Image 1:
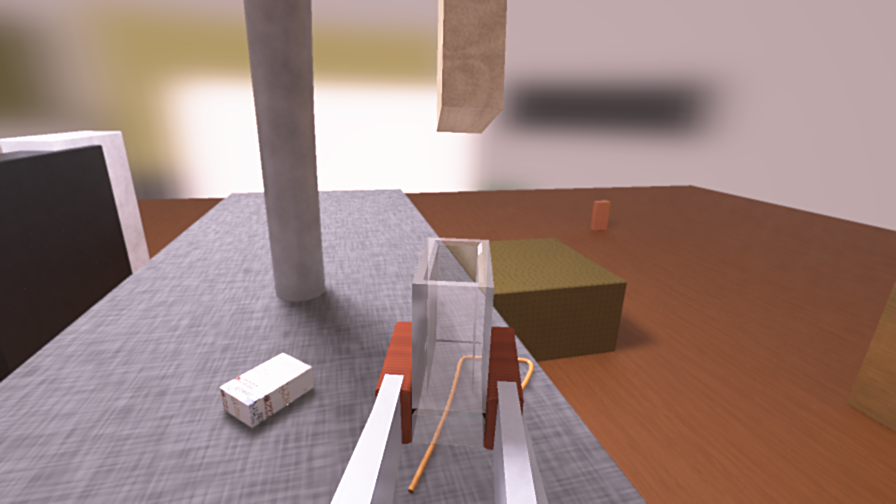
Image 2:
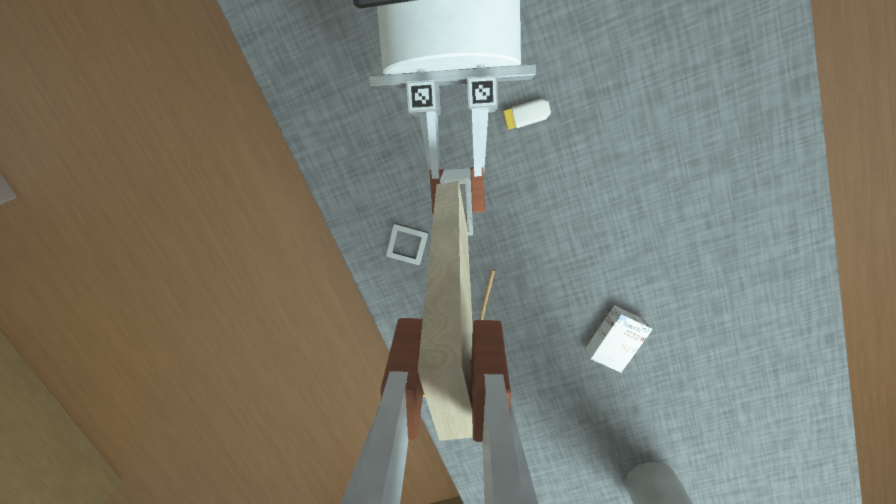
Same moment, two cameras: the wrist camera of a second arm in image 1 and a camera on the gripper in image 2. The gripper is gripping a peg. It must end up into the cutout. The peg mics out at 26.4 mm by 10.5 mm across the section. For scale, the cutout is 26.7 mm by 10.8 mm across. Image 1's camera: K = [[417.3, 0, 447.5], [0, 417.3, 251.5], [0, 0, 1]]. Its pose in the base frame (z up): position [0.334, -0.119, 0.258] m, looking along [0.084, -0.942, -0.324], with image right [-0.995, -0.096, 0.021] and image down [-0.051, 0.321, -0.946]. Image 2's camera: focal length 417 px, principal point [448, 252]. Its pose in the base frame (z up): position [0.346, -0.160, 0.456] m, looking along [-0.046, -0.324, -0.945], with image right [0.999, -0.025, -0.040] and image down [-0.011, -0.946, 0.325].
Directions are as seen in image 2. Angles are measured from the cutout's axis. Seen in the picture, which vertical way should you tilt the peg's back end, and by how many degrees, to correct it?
Up, 12°
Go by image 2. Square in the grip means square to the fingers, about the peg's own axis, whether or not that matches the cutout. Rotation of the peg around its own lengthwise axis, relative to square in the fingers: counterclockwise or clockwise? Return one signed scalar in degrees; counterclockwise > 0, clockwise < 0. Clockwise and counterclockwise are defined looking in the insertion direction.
11
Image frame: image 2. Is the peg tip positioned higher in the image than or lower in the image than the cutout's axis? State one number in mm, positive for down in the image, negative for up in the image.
-7.6
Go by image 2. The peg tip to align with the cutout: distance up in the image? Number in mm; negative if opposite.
-7.6
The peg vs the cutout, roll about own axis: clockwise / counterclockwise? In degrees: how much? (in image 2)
Counterclockwise, 7°
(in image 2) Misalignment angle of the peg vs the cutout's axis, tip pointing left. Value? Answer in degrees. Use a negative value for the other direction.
2
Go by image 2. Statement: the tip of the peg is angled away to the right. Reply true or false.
false
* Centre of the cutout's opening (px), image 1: [456, 258]
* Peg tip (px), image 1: [464, 122]
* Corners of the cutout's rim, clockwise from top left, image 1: [438, 241], [477, 242], [478, 280], [428, 278]
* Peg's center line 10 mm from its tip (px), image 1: [465, 70]
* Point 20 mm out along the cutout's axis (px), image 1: [458, 176]
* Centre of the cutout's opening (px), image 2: [456, 208]
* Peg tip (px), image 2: [452, 207]
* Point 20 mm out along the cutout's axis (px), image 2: [456, 216]
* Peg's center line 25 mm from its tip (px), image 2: [452, 231]
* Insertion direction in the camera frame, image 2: [0.04, -0.32, 0.94]
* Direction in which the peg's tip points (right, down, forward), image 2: [0.02, -0.51, 0.86]
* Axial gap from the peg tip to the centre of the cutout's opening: 32.0 mm
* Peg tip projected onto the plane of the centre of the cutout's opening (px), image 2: [454, 194]
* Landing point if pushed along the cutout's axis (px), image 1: [459, 270]
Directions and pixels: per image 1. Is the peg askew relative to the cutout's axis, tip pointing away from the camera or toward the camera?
Toward
